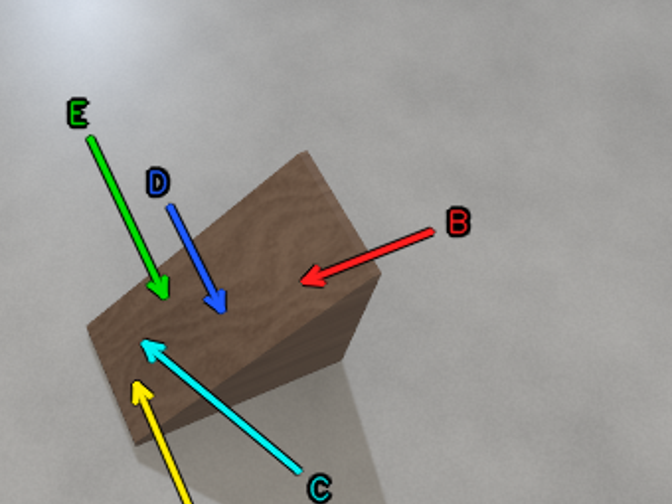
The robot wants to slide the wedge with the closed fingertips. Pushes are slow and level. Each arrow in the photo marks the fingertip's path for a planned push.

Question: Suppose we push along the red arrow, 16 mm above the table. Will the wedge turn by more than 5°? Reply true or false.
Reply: false
